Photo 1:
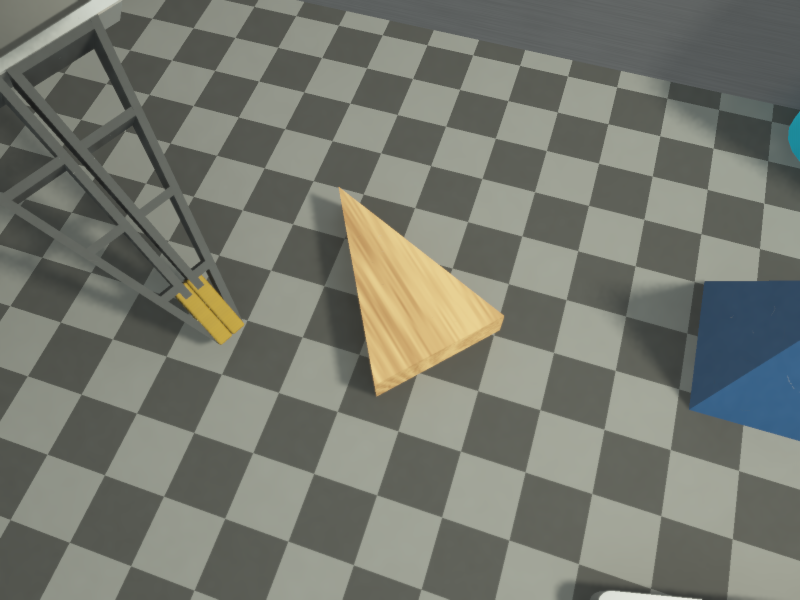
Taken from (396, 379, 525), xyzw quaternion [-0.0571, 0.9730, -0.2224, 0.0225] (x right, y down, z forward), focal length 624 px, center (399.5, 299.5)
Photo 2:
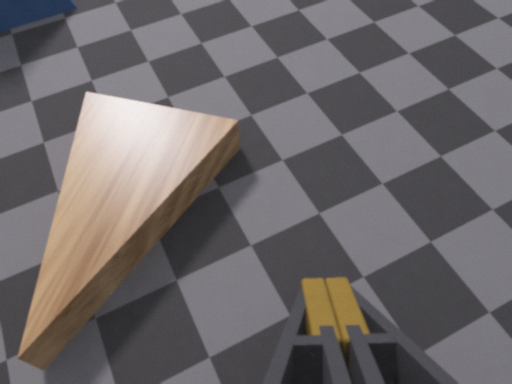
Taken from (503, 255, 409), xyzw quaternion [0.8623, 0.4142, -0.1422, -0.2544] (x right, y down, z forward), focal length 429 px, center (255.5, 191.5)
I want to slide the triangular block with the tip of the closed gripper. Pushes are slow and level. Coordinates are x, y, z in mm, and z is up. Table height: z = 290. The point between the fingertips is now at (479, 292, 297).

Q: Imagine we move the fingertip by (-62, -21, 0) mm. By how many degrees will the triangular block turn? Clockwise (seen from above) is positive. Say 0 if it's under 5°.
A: 0

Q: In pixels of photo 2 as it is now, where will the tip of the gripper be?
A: (142, 190)

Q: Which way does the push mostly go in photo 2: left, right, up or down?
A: left

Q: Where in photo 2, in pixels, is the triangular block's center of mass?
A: (129, 183)

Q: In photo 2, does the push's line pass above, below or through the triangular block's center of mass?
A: Through it

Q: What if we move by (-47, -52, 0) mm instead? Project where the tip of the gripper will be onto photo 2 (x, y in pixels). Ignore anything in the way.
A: (74, 281)
